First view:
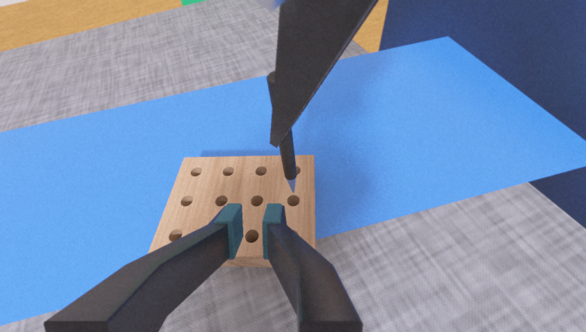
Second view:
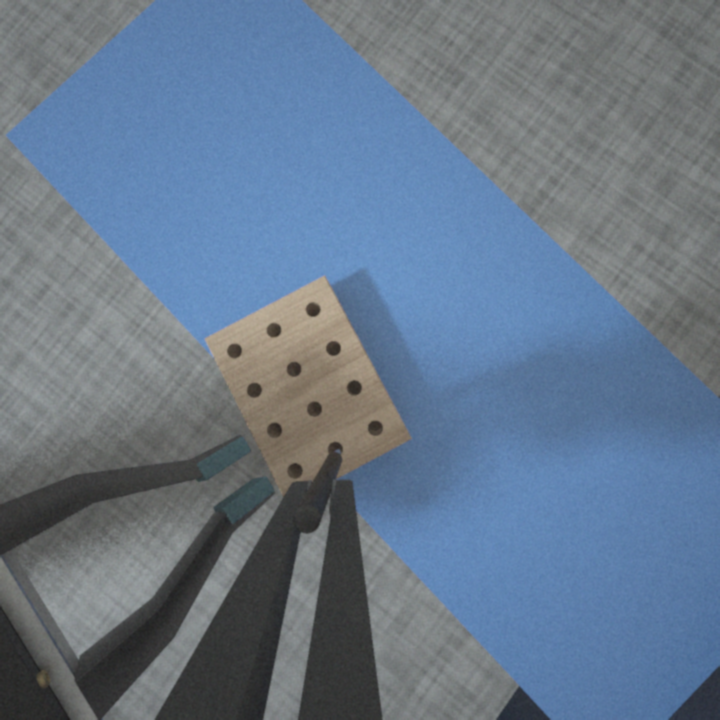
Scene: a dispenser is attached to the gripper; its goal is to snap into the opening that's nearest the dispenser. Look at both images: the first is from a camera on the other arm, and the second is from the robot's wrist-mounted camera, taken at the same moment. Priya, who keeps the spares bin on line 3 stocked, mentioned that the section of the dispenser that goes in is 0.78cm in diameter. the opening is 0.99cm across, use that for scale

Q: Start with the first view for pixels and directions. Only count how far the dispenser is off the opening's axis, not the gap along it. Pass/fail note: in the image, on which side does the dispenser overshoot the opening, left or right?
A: Right

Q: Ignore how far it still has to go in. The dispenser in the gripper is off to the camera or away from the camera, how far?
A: Away from the camera, 3 mm.

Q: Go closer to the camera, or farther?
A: Closer.
